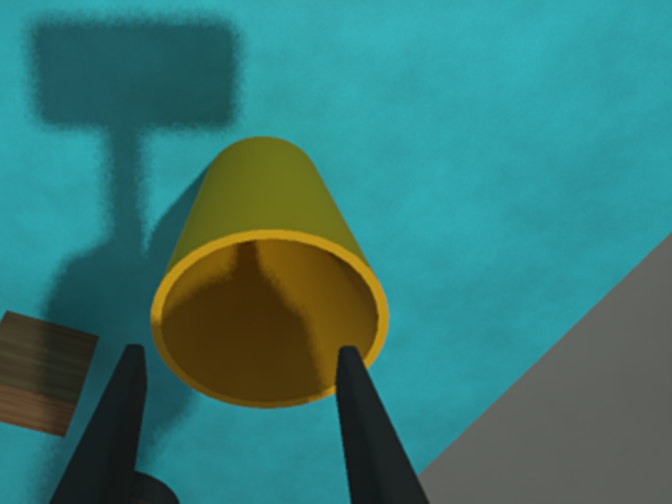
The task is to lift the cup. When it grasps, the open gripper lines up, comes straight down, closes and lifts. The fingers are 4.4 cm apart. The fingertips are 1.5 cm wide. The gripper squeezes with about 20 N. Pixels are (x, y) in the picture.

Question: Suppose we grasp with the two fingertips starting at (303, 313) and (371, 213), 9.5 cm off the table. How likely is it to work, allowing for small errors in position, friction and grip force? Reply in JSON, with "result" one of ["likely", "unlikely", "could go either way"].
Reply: {"result": "unlikely"}
